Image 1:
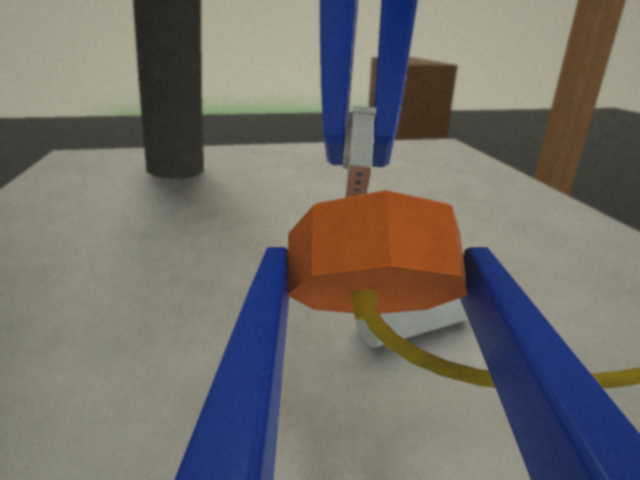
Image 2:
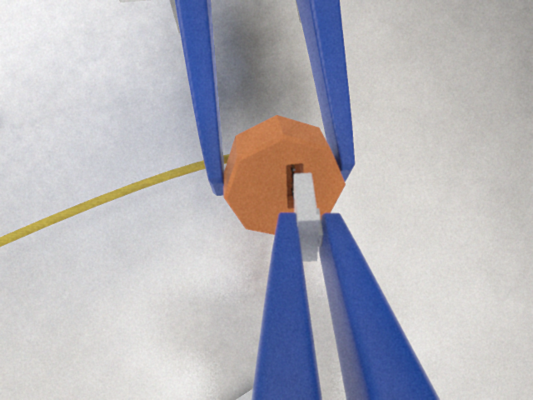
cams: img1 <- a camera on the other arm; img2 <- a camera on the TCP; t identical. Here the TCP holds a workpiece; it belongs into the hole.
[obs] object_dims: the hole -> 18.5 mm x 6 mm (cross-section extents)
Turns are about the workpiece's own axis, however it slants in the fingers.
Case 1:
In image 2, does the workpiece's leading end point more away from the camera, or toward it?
Away
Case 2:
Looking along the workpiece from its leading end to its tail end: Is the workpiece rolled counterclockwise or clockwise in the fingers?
Clockwise
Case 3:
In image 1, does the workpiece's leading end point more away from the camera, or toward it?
Toward
